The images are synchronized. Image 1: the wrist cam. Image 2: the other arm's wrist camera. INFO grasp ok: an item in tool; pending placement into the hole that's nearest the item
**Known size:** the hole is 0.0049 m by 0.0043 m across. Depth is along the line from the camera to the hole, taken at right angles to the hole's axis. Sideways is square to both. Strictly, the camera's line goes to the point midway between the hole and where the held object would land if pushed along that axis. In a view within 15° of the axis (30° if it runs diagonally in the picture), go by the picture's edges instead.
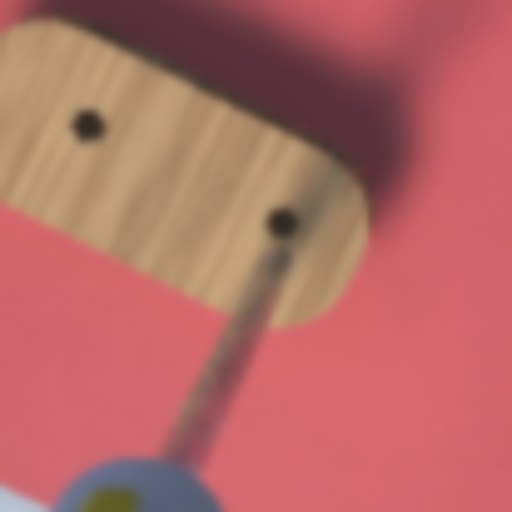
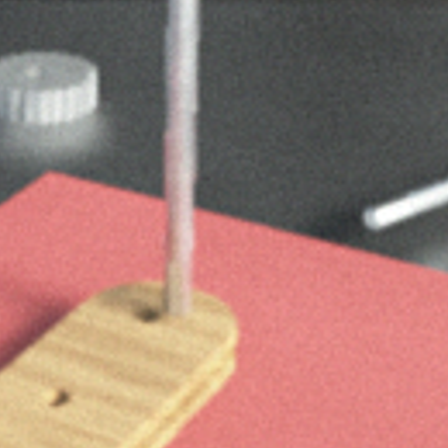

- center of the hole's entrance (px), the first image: (281, 223)
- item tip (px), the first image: (278, 261)
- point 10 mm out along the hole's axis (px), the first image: (270, 244)
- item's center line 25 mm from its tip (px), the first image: (248, 323)
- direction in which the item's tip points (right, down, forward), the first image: [-0.02, -0.17, 0.99]
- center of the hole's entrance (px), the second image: (146, 315)
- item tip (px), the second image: (176, 311)
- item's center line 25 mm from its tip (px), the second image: (179, 170)
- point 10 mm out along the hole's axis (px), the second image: (147, 260)
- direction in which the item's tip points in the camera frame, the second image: [0.01, 0.92, 0.40]
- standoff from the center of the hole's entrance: 0.11 cm
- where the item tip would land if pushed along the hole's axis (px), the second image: (176, 317)
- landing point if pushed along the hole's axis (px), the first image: (279, 259)

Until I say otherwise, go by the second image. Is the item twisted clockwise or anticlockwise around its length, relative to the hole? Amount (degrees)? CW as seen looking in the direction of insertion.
Hard to tell from this view: probably between 10 degrees anticlockwise and 45 degrees anticlockwise. I'd look again from closer, or from another side.

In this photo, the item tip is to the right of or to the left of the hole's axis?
right

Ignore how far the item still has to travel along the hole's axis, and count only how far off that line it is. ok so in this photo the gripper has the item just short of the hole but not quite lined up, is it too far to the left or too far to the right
too far to the right
